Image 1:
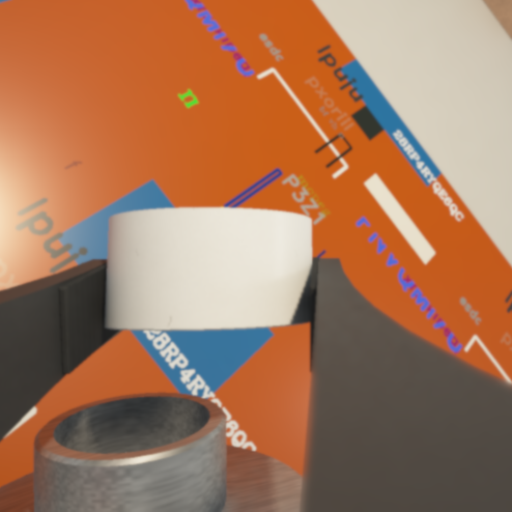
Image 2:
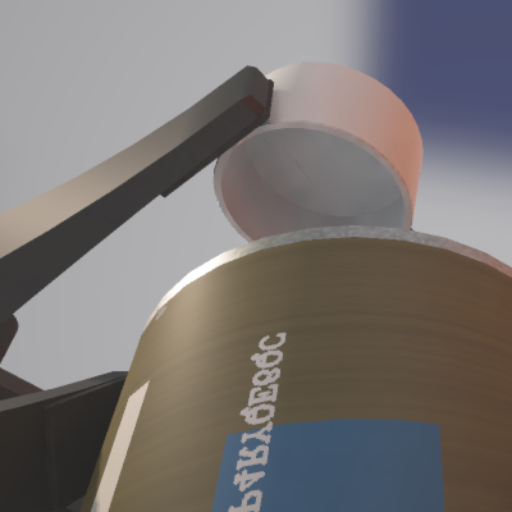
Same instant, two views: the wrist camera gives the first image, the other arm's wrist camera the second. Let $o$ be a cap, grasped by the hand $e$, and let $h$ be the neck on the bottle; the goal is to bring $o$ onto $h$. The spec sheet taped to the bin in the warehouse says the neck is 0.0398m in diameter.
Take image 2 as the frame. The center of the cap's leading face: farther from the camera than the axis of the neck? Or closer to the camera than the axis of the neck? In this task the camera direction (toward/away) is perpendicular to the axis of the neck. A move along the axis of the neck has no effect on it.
closer

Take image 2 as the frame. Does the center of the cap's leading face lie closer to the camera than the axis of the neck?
yes

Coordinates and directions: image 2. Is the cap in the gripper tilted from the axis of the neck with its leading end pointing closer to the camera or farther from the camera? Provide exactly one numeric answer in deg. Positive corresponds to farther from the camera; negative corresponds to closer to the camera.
6

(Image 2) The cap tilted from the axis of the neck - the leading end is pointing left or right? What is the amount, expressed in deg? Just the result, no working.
7° left

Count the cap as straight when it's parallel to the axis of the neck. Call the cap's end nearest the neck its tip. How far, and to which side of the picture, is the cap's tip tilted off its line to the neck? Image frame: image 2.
7° to the left
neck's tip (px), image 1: (135, 421)
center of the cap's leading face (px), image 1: (212, 323)
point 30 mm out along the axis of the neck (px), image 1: (134, 285)
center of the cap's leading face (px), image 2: (314, 204)
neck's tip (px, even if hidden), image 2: (370, 314)
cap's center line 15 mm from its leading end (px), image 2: (327, 163)
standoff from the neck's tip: 22.0 mm
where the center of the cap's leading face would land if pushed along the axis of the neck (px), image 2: (305, 270)
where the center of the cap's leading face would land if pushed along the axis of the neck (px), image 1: (212, 424)

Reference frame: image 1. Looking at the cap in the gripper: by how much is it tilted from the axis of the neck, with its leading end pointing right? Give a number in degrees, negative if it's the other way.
-2

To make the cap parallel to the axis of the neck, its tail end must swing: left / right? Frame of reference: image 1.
left

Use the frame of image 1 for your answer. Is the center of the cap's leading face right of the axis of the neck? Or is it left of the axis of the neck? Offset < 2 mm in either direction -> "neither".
right

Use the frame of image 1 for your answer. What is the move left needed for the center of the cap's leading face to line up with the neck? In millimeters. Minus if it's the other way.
16.4

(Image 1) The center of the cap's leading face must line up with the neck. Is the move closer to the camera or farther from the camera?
farther

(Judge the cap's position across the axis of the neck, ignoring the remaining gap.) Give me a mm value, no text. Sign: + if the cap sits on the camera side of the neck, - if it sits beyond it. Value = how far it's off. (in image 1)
6.3
